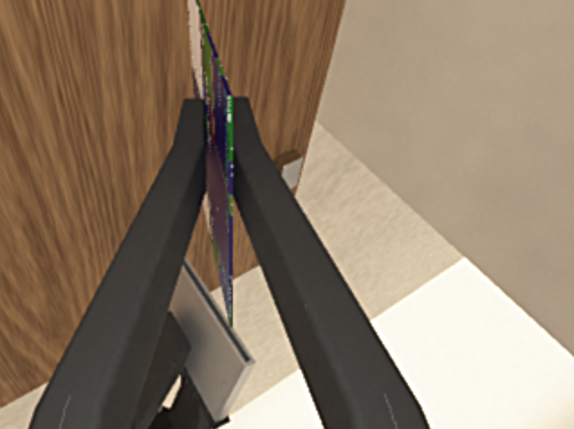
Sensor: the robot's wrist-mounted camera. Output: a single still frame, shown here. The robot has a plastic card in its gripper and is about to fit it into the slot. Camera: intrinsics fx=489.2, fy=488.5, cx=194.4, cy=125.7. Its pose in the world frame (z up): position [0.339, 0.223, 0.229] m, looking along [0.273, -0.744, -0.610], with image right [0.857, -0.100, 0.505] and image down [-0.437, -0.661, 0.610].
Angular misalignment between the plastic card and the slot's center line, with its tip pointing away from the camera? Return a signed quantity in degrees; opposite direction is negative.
15

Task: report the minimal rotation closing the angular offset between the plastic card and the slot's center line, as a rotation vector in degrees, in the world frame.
[1, -2, -20]

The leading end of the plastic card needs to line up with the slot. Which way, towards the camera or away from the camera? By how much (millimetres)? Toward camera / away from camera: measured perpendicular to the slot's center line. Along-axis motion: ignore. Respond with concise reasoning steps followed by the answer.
Tip at (214, 251), slot at (206, 297)
Gap along the axis ≈ 29.5 mm
Pushed straight in, it lands at (192, 307)
Its miss has a component of 15.3 px towards the camera
Scale that way ≈ 2.12 px/mm
Offset = 15.3 / 2.12 = 7.2 mm
=> 7.2 mm away

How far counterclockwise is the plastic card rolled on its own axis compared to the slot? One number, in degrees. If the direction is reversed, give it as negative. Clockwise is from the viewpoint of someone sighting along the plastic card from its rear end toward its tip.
-21

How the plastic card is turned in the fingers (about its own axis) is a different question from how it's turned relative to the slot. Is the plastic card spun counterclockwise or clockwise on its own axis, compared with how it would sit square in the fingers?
Counterclockwise

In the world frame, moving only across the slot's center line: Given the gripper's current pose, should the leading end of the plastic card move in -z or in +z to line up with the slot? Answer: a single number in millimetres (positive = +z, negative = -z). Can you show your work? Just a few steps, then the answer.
Move right ≈ 3.3 mm, along [0.59, -0.23, 0.78]
Move away from the camera ≈ 7.2 mm, along [0.68, -0.39, -0.63]
z: 3.3 × 0.78 + 7.2 × -0.63 = -2.0 mm
=> -2.0

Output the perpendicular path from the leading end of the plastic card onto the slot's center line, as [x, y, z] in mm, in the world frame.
[6.9, -3.6, -1.9]

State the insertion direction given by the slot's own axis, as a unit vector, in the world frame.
[-0.44, -0.89, 0.07]

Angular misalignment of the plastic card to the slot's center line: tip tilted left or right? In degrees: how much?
14° right
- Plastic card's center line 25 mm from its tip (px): (212, 202)
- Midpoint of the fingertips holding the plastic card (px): (216, 123)
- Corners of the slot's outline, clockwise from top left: (169, 245), (174, 244), (250, 359), (245, 362)
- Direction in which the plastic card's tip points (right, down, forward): [0.05, 0.75, 0.66]
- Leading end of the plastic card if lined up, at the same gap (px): (229, 241)
